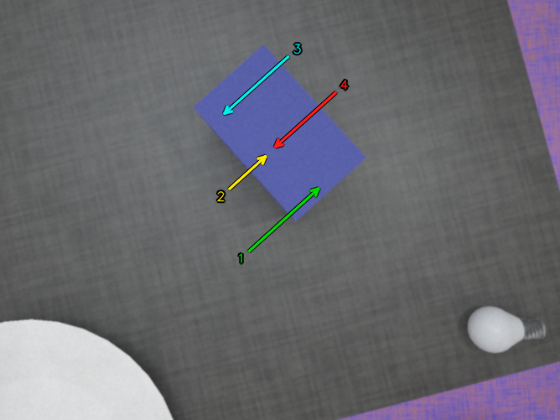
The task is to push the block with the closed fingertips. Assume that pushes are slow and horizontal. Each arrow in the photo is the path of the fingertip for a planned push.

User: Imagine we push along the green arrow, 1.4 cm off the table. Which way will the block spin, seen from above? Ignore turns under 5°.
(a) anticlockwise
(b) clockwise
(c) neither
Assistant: a
